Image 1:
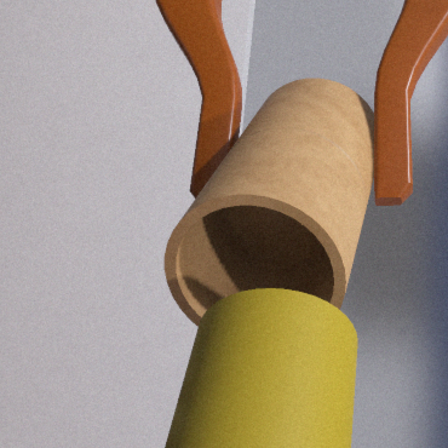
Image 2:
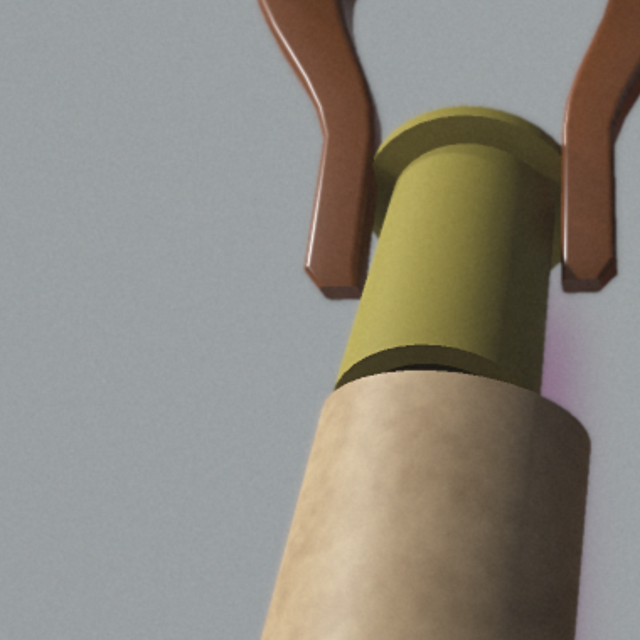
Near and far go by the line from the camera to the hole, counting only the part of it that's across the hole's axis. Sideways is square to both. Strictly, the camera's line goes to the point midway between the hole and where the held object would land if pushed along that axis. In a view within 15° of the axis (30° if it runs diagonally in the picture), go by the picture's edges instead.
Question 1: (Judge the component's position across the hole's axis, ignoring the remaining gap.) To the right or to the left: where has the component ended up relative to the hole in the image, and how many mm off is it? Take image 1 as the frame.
To the right, 5 mm
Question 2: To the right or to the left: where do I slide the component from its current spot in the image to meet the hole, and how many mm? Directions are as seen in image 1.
To the left, 5 mm
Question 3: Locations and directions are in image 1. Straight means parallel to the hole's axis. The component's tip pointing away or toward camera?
toward
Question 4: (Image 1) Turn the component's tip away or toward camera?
away
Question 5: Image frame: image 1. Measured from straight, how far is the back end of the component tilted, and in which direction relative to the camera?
13°, away from the camera
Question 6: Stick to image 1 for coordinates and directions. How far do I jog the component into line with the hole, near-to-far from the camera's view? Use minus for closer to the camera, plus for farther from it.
-4 mm
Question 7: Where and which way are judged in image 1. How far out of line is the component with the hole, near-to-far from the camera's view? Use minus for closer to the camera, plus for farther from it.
+4 mm
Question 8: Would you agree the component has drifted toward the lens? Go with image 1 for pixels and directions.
No
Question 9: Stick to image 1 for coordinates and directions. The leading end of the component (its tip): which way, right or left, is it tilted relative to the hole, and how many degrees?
Left, 9°
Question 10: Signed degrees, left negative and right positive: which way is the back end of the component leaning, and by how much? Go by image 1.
+9°
